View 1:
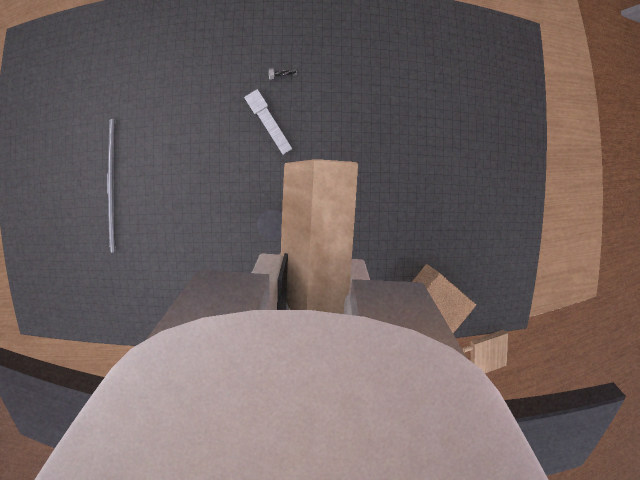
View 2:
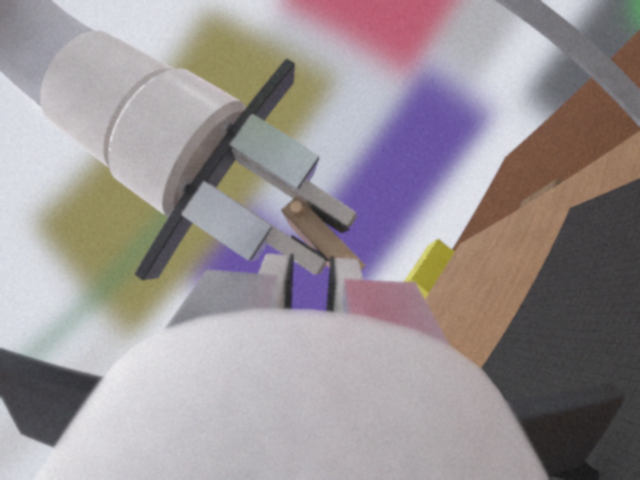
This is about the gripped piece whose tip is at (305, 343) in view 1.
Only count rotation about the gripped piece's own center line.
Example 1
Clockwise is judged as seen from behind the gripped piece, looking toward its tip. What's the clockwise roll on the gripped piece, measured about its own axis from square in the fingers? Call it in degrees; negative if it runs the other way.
-14
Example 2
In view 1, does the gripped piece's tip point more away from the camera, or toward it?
away
